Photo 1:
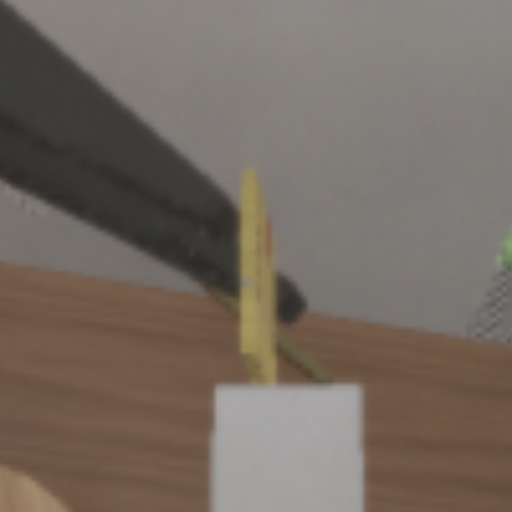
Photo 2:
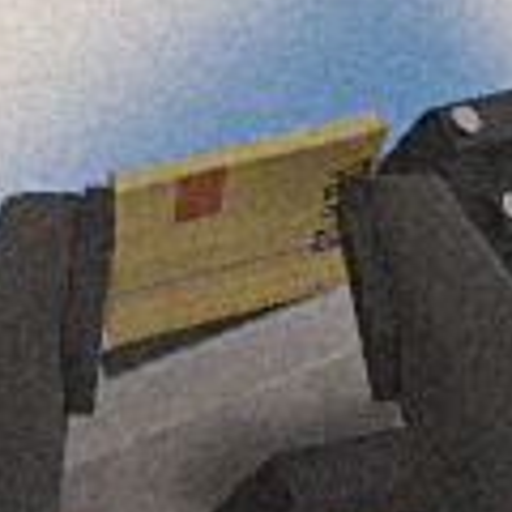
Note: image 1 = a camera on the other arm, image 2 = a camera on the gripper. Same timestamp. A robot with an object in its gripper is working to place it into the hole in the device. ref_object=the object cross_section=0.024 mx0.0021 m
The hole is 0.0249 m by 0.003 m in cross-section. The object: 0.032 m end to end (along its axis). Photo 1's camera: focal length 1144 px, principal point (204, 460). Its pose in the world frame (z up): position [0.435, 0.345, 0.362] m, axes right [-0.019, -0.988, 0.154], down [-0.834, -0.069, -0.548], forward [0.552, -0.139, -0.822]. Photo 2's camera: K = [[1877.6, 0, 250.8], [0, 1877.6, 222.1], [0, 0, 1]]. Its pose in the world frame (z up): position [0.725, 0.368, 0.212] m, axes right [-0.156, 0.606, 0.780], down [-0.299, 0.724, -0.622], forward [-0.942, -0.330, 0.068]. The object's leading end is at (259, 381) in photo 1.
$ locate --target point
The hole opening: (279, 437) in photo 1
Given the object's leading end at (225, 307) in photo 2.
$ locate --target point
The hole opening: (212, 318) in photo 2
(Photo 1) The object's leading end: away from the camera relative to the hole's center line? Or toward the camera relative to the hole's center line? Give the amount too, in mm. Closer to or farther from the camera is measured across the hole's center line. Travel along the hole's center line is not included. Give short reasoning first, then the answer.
Photo 1: leading end at (259, 381), hole at (279, 437)
Photo 2: leading end at (225, 307), hole at (212, 318)
Let g be the gap along the axis, d the offset away from photo 1's camera, and s the offset to the right in photo 1
s ≈ -3.2 mm
In photo 1 it looks 9.2 mm out along the axis: 0.93 g - 0.36 d = 9.2
In photo 2 it looks 1.3 mm across the axis (right is positive): -0.9 d - 0.44 s = 1.3
Solving: g = 9.9 mm, d = 0.1 mm
Final answer: away, 0.1 mm

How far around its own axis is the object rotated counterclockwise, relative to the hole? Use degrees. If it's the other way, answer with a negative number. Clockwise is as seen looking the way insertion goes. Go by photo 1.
-7

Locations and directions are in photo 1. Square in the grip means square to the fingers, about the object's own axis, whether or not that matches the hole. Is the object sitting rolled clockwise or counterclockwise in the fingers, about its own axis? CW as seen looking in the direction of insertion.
counterclockwise

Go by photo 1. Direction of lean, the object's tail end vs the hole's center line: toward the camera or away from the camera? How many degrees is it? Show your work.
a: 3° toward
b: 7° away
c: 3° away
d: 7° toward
Leading end at (259, 381)
30 mm back along its center line: (259, 216)
If it were straight, that would be at (259, 220)
The difference has a component of 5.1 px toward the camera
At about 3.19 px/mm, that's 5.1 / 3.19 = 1.6 mm
Its tail end leans asin(1.6 / 30) = 3° that way, so its leading end points away from the camera
Final answer: a

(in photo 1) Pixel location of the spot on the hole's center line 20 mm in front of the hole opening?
(278, 324)

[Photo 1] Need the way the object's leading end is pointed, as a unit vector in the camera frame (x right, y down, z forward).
[-0.01, 0.96, -0.29]

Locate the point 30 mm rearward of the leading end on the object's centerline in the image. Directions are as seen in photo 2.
(249, 160)

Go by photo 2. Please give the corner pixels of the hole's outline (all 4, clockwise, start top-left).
(95, 351), (314, 263), (326, 287), (107, 376)

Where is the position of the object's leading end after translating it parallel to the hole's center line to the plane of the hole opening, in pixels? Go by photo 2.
(223, 344)

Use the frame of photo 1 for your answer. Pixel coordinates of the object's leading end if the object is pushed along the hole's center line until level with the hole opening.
(259, 438)

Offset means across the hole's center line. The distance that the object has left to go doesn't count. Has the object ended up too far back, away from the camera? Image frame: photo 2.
No

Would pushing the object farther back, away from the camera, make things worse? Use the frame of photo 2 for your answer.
No
